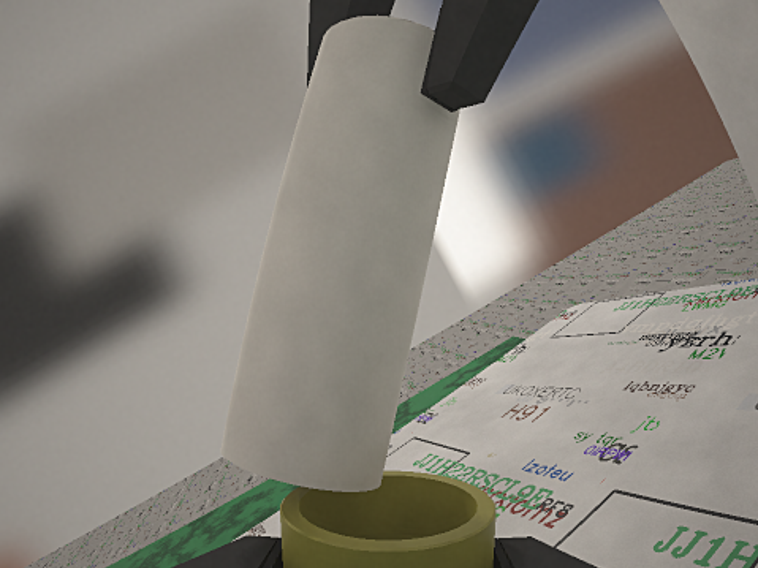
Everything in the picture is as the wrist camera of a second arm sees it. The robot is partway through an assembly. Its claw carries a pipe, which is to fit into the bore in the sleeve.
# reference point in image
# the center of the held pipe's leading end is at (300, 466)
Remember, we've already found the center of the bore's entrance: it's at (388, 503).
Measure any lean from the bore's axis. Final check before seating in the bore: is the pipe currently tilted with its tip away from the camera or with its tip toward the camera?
It is tilted with its tip 6.0° toward the camera.
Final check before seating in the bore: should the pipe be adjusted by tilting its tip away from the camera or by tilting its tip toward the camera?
It should be adjusted by tilting its tip 6.0° away from the camera.
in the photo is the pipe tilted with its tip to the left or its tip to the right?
left
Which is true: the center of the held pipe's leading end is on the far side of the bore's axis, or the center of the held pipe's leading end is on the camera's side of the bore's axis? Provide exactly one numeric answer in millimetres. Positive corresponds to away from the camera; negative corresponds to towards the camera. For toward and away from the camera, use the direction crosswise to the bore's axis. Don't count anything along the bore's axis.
11.5
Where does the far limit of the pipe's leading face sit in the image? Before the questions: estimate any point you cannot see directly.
(304, 451)
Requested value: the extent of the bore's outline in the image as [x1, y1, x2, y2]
[298, 475, 477, 540]
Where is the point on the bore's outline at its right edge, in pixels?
(475, 499)
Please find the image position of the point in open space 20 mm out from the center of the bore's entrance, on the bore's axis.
(388, 405)
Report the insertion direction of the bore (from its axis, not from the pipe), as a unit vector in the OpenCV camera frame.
[-0.01, 1.00, 0.06]
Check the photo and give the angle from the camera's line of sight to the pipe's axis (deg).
77.8°
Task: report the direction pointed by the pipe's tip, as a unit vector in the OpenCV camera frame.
[-0.21, 0.98, -0.06]
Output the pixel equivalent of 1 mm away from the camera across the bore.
1.8
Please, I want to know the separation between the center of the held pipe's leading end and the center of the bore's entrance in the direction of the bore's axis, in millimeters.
4.3 mm
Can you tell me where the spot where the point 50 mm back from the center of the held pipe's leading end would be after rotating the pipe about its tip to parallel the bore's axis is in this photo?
(298, 230)
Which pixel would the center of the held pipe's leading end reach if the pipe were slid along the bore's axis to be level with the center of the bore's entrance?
(301, 484)
